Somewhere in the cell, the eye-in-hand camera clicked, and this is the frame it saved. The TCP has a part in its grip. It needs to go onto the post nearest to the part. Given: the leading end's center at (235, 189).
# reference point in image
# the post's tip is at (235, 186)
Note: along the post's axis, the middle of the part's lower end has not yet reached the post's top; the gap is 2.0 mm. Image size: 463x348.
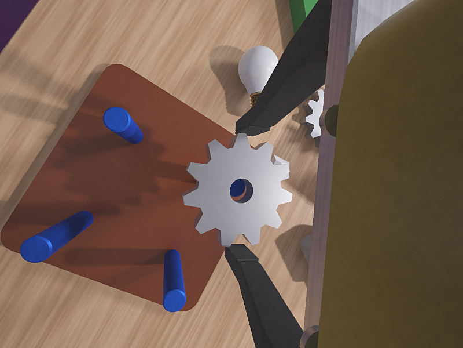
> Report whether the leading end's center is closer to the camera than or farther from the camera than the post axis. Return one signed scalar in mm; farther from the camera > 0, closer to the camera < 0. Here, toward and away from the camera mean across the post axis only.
-0.4
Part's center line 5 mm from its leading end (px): (238, 189)
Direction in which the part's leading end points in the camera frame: [-0.28, -0.03, 0.96]
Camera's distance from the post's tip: 11.8 cm
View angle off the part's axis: 18 degrees
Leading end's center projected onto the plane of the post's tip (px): (234, 188)
